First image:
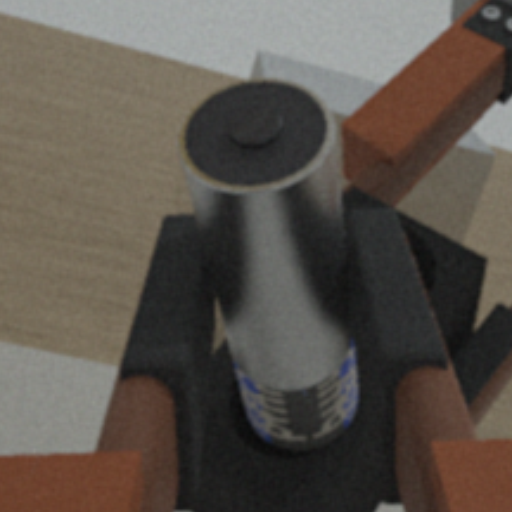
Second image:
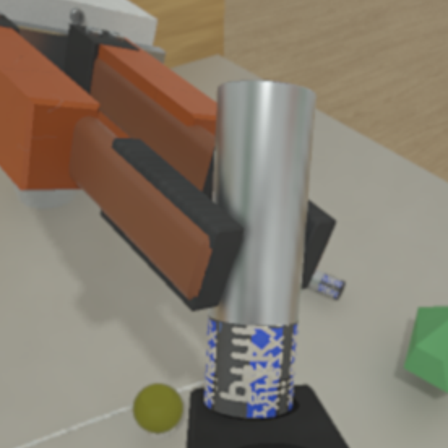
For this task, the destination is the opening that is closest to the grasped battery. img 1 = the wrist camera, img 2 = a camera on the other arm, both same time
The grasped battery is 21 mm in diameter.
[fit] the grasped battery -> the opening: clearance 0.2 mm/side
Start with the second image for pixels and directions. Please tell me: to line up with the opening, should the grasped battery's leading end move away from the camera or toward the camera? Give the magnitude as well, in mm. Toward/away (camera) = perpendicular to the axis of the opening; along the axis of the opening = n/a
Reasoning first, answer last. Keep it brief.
The second image: tip at [248, 403], opening at [255, 404]
The first image: tip at [301, 392], opening at [286, 398]
Let g be the gap along the axis, d the offset away from the second image's camera, and s the offset to the right in the second image
s ≈ -1.8 mm
In the second image it looks 0.3 mm out along the axis: 0.94 g + 0.33 d = 0.3
In the first image it looks 0.6 mm out along the axis: 0.41 g - 0.61 d + 0.68 s = 0.6
Solving: g = 1.1 mm, d = -2.2 mm
Answer: Away, 2.2 mm
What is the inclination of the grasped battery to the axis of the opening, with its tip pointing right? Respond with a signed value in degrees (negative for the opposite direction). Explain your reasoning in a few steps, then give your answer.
Tip at [248, 403]
50 mm back along its center line: [261, 188]
If it were straight, that would be at [246, 188]
The difference has a component of 14.3 px right
At about 4.54 px/mm, that's 14.3 / 4.54 = 3.1 mm
Its tail end leans asin(3.1 / 50) = 4° that way, so its tip points left
Answer: -4
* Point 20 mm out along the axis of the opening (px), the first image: [279, 345]
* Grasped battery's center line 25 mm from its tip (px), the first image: [288, 318]
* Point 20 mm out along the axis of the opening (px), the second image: [255, 324]
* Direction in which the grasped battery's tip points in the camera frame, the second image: [-0.07, 0.97, 0.24]
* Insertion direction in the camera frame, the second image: [0.00, 0.97, 0.23]
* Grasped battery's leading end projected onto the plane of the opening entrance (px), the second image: [248, 407]
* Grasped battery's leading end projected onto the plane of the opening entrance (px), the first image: [301, 395]
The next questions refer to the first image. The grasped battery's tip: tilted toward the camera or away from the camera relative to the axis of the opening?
Toward
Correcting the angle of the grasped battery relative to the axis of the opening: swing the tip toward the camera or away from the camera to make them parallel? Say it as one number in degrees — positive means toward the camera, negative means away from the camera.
-3
